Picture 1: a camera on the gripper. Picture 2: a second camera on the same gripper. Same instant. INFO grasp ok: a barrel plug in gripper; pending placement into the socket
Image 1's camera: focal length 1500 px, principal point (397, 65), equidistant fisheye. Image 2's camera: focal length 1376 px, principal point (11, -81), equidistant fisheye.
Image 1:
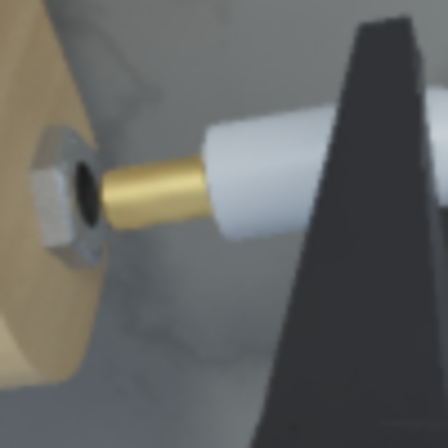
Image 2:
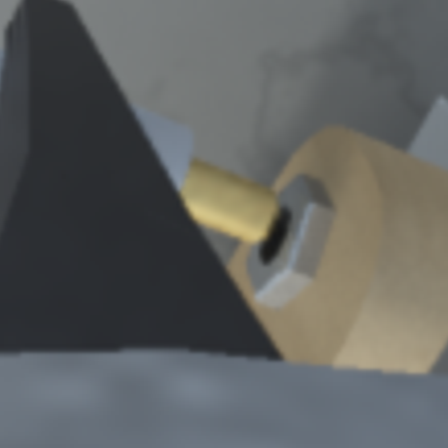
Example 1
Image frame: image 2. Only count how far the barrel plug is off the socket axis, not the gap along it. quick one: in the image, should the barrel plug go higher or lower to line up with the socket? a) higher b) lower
b
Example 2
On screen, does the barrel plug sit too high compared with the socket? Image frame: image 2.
Yes
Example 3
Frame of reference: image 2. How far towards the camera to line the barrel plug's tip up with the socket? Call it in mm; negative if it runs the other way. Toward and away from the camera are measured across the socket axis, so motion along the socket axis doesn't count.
-0.2
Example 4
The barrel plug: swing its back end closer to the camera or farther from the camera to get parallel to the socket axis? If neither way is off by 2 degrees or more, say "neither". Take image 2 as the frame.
neither
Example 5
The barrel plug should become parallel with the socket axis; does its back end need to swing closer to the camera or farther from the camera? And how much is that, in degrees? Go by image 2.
0.0 degrees
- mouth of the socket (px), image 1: (86, 194)
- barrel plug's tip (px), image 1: (105, 201)
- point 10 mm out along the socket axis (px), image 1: (192, 177)
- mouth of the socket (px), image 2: (275, 235)
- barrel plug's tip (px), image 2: (269, 218)
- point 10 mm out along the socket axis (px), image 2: (184, 199)
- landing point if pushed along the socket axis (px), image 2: (281, 223)
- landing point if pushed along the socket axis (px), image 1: (91, 204)
